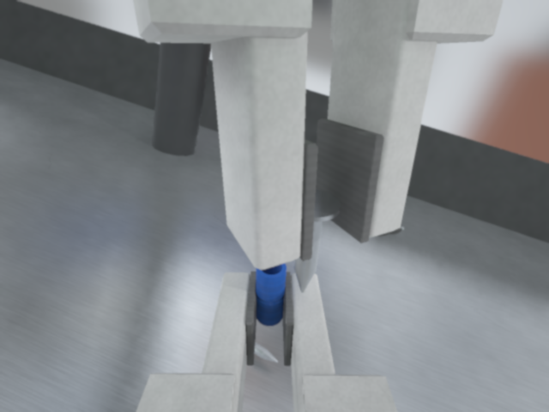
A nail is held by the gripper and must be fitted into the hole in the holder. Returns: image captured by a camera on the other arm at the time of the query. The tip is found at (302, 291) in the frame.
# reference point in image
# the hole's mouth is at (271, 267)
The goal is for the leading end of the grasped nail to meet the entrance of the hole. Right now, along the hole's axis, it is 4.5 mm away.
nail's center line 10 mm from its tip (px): (305, 262)
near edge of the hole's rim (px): (270, 274)
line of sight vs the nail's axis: 43°
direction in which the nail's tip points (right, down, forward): [-0.03, 0.86, 0.51]
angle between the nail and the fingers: 5°
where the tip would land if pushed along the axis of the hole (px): (301, 303)
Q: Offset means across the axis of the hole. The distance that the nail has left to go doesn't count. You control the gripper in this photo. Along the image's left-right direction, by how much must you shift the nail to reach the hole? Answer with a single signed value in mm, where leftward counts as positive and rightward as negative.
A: +9.4 mm
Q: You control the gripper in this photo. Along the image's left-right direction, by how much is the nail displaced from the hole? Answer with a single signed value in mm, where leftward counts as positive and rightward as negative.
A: -9.4 mm
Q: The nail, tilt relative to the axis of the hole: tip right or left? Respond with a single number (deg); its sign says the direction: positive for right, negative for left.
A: 0
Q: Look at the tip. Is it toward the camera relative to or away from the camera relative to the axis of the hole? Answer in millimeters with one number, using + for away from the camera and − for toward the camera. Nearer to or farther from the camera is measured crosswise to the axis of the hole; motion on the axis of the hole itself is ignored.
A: -13.1
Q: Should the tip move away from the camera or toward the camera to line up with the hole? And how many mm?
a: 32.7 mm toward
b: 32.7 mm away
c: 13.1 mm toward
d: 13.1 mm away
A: d
